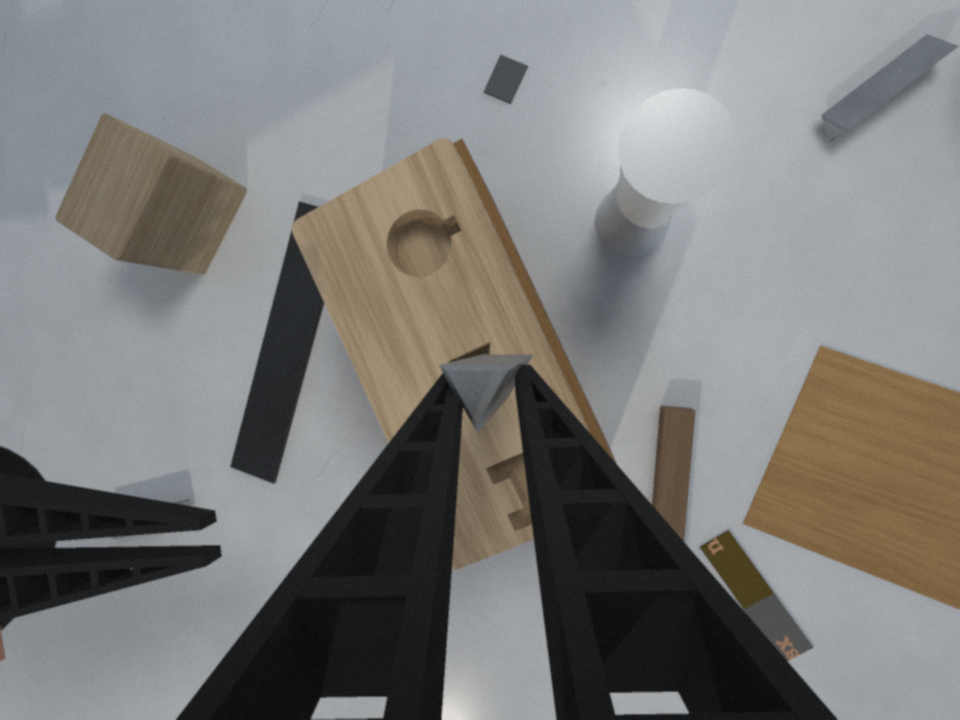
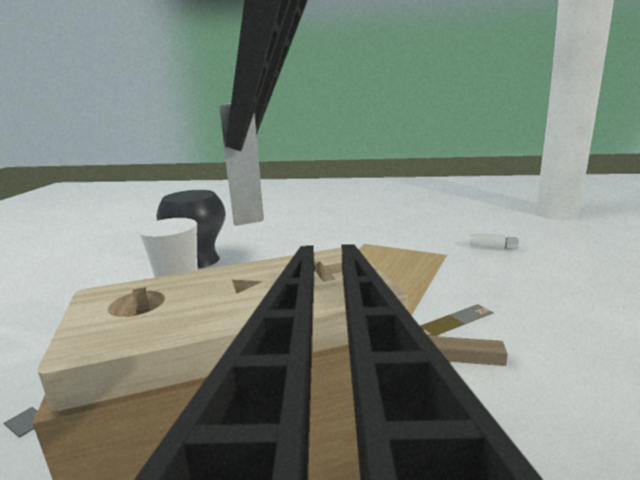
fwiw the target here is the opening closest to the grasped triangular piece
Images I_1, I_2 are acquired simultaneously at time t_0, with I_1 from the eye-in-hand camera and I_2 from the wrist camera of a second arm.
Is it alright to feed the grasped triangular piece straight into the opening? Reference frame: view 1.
Not yet. Turn the grasped triangular piece 25 degrees counterclockwise, as seen from its tail end. Move the grasped triangular piece 15.0 mm left. Then guide it straight in.
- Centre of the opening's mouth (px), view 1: [474, 364]
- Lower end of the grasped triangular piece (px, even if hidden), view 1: [508, 368]
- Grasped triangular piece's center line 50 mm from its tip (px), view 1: [480, 385]
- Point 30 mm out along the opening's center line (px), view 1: [456, 370]
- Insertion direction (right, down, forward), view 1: [0.17, -0.05, 0.98]
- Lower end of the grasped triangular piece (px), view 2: [247, 222]
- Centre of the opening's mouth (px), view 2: [244, 284]
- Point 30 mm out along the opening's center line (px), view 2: [237, 224]
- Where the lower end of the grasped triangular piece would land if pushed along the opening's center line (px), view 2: [252, 271]
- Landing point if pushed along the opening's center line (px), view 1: [516, 363]
